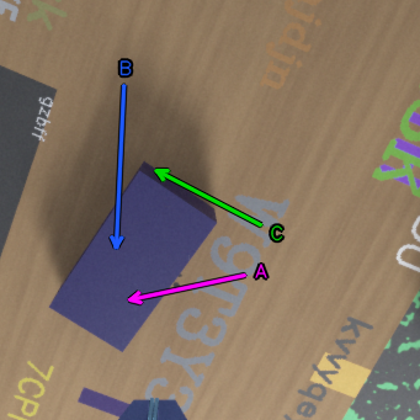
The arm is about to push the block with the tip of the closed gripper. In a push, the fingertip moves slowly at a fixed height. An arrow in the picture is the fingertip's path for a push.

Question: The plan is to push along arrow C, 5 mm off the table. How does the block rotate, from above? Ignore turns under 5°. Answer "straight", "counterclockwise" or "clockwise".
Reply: counterclockwise
